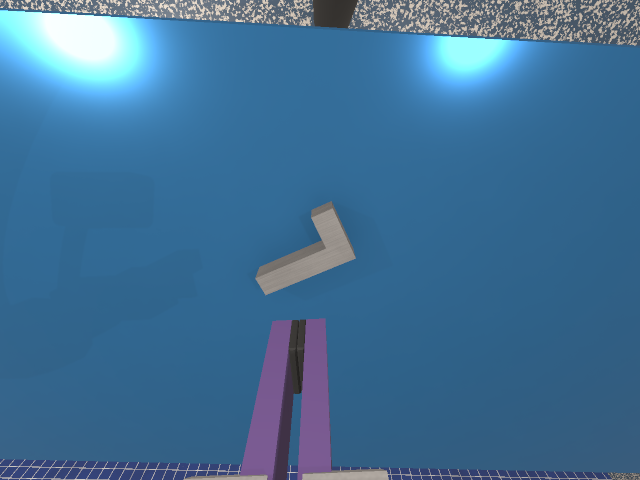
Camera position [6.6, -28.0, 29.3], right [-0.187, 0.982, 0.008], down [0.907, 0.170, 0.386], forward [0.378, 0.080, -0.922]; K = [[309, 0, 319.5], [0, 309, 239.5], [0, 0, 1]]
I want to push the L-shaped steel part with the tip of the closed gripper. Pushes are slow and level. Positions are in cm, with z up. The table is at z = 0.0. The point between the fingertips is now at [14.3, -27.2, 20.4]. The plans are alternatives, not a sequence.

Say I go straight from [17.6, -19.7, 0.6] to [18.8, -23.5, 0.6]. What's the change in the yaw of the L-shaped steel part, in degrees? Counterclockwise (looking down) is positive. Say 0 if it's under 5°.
0

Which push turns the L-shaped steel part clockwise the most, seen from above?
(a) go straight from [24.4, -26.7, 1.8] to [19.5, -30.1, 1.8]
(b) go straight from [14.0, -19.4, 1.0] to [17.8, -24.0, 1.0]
(a)

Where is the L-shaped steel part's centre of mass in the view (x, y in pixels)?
[311, 253]
